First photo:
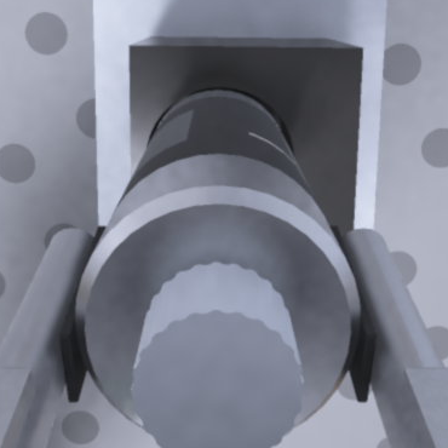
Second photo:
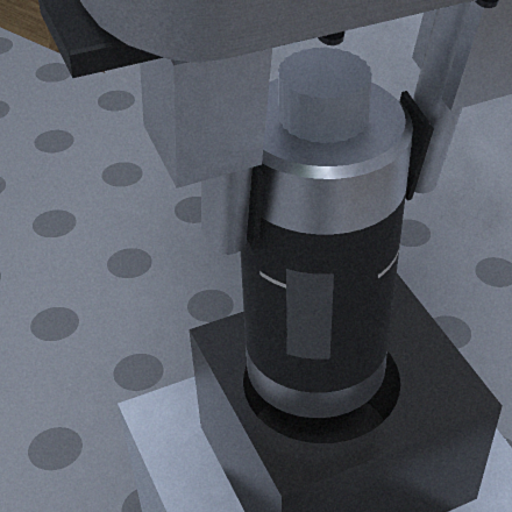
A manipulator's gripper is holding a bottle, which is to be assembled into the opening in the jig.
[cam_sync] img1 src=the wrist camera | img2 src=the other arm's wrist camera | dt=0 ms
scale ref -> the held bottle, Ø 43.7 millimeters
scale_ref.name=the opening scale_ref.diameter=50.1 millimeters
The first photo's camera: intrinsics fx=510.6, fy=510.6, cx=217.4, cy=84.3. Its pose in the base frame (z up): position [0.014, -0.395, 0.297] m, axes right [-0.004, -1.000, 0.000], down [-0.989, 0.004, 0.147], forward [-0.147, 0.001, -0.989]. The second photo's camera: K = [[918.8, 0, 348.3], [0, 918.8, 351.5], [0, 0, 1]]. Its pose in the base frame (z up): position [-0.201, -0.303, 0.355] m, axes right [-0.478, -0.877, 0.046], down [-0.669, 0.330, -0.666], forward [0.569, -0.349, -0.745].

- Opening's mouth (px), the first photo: (219, 160)
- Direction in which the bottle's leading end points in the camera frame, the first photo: [0.00, -0.15, 0.99]
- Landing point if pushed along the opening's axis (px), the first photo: (218, 151)
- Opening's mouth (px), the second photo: (322, 379)
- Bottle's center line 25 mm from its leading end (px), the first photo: (218, 179)
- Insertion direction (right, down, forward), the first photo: [0.00, -0.15, 0.99]
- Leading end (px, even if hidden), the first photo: (218, 154)
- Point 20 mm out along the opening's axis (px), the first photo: (220, 180)
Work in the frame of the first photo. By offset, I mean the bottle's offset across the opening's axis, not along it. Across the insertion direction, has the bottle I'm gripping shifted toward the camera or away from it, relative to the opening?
It has shifted toward the camera.
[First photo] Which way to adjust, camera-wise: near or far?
Far.
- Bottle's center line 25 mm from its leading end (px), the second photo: (318, 312)
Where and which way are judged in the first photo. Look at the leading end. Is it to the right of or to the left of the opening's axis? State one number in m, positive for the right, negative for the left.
-0.0006
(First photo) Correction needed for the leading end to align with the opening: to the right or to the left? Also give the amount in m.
0.0006 m right
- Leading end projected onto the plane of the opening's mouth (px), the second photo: (316, 373)
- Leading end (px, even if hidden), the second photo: (316, 367)
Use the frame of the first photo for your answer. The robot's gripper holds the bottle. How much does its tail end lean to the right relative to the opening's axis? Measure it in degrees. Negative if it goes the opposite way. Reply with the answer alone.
0
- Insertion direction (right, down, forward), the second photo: [-0.05, 0.67, 0.74]
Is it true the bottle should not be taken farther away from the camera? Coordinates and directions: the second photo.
Yes
